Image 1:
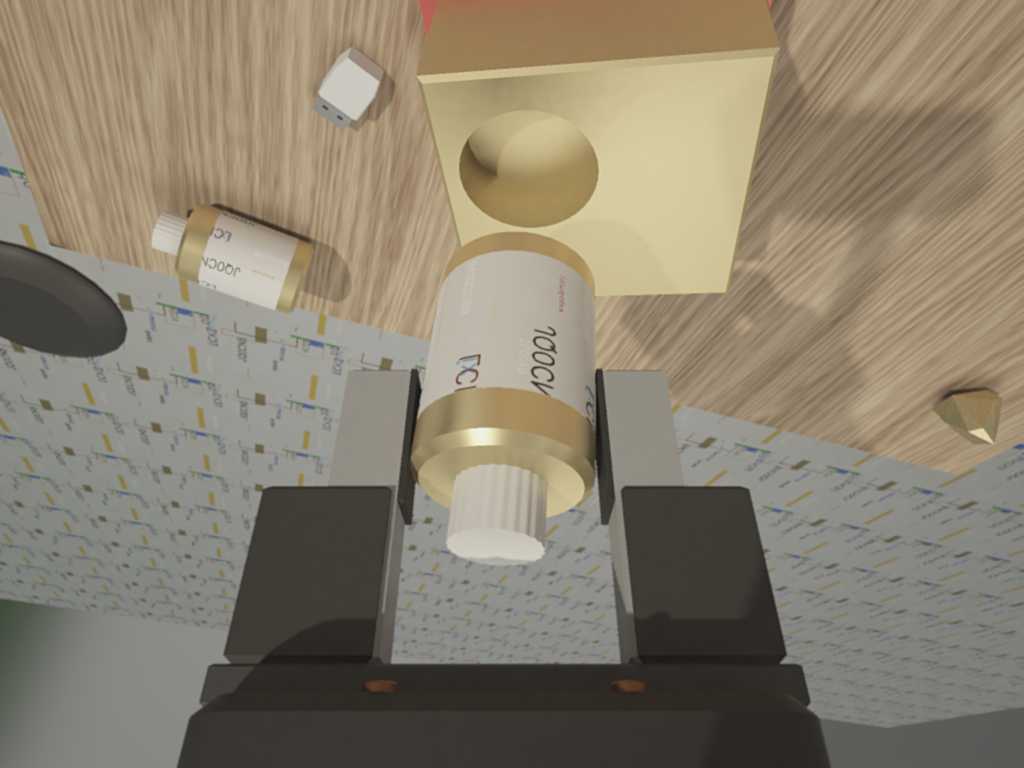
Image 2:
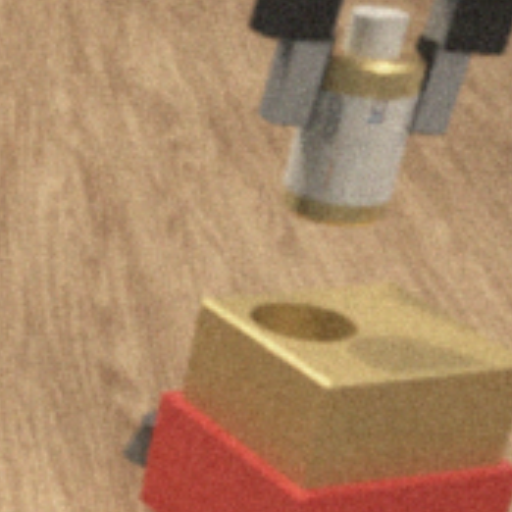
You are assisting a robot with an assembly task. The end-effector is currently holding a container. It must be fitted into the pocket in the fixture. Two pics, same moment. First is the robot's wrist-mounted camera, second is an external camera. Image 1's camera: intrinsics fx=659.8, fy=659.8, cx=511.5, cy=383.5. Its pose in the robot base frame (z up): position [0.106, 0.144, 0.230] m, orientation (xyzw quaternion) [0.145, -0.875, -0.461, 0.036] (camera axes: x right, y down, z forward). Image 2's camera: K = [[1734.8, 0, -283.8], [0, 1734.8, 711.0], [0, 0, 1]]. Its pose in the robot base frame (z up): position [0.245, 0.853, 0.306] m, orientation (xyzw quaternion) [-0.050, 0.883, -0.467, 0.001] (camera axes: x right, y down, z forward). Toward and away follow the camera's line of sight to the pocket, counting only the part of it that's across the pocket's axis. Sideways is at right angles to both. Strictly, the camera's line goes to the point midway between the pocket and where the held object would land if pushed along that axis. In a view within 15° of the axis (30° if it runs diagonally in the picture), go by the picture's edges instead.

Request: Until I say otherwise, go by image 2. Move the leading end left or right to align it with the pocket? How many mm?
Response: 0 mm

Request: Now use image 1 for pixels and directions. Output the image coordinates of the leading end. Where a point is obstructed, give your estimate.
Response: (519, 283)

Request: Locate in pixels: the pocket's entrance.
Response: (528, 174)

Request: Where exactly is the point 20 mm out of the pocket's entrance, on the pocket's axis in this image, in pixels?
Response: (523, 225)

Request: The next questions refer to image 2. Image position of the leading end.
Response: (331, 211)

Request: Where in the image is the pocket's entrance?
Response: (303, 321)

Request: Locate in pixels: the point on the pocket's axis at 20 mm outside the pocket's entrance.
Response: (317, 266)

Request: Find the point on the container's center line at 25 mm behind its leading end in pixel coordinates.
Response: (349, 137)

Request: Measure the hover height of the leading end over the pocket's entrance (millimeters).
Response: 39

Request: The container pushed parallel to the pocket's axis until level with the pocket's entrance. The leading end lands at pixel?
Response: (304, 322)

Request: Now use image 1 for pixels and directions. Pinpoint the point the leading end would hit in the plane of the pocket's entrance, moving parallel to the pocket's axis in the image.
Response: (528, 175)

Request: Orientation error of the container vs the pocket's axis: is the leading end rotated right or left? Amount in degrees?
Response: 0.1° right
